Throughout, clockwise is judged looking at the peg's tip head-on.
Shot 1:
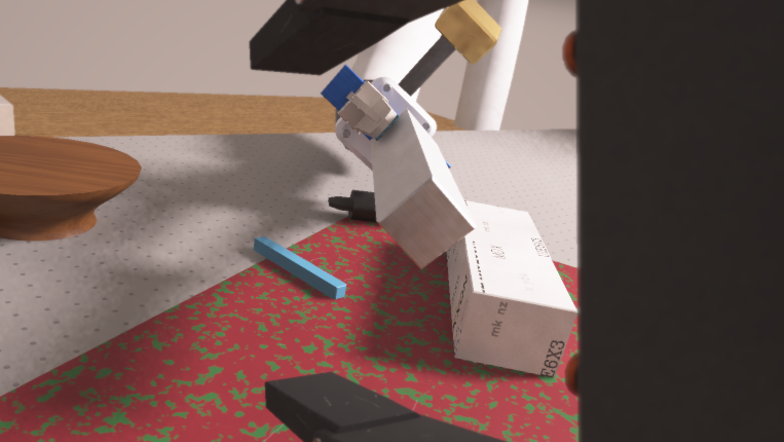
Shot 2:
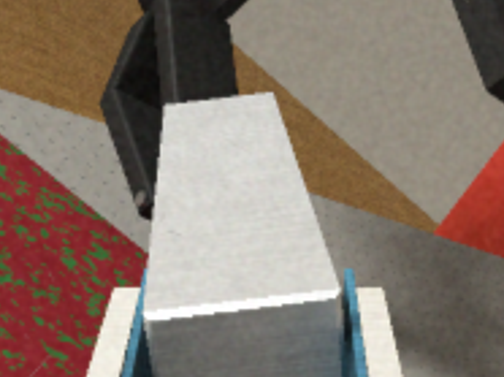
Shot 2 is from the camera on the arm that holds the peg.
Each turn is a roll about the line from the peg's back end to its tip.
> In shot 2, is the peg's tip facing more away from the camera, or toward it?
Away
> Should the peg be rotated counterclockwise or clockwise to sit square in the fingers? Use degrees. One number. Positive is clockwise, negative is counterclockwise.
-6
